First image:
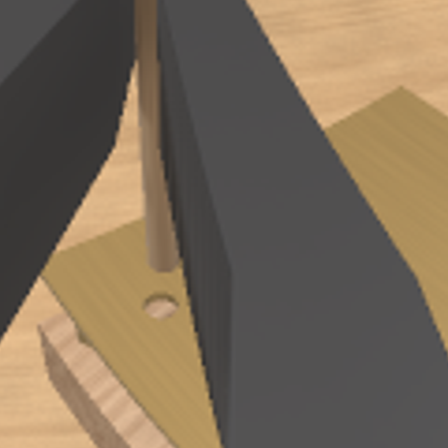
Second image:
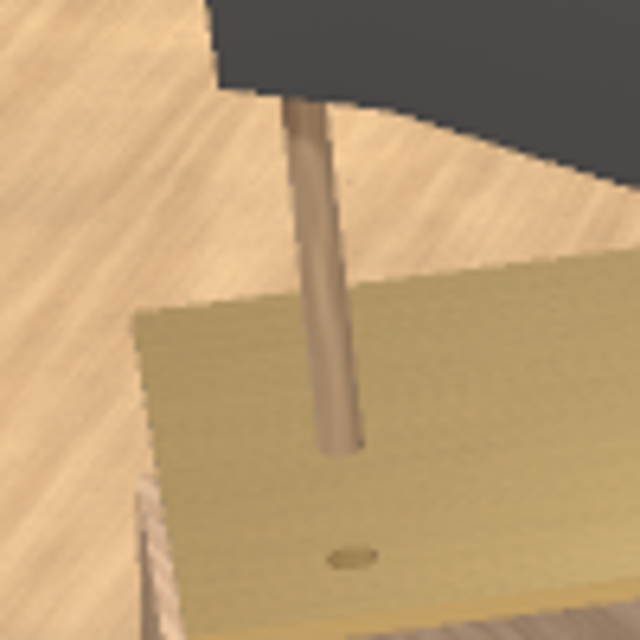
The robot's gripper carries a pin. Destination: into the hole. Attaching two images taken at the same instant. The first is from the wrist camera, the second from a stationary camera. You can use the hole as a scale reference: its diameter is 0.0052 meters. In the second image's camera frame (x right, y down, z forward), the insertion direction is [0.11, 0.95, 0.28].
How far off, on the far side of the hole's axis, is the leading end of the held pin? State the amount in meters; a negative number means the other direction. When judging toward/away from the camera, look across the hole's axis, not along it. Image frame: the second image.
+0.0008

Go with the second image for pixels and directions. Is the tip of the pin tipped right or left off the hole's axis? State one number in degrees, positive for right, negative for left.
0.0

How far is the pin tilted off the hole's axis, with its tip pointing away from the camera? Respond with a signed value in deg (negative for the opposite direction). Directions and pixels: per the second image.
0.0
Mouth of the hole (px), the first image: (161, 305)
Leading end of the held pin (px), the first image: (163, 261)
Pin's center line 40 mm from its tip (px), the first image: (155, 58)
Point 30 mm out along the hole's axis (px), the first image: (153, 182)
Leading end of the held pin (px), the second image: (341, 446)
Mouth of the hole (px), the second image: (352, 558)
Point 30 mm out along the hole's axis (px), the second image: (321, 276)
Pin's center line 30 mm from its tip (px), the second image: (310, 162)
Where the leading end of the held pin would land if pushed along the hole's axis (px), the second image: (352, 554)
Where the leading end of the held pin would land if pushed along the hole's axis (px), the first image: (165, 303)
